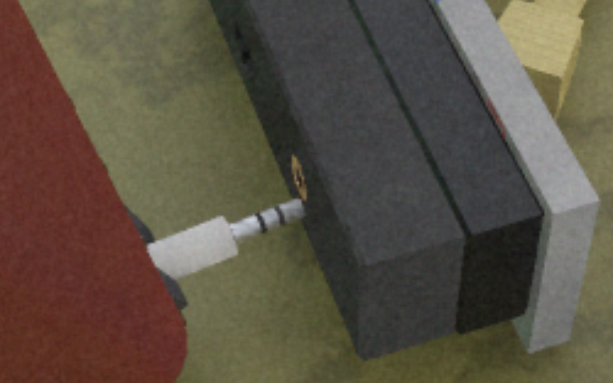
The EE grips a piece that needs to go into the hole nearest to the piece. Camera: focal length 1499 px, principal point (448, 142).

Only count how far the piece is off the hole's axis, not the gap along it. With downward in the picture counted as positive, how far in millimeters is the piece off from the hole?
+4.9 mm

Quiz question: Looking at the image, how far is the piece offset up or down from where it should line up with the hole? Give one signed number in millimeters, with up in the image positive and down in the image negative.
-4.9 mm

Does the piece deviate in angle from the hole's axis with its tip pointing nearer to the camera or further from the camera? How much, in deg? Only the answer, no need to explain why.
Further, 4 deg

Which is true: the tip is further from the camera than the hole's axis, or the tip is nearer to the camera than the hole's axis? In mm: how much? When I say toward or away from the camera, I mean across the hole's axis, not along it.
Can't tell exactly from this view: somewhere between 4.0 mm nearer and 7.0 mm further. A closer look or another angle would help.
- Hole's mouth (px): (299, 178)
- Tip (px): (303, 206)
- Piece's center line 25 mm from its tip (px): (168, 259)
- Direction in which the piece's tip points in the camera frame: [0.87, -0.34, 0.34]

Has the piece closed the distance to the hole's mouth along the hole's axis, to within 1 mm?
Yes
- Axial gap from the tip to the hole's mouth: 0.3 mm
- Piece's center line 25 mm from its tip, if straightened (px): (162, 245)
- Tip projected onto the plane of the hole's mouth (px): (304, 205)
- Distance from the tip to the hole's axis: 5.3 mm
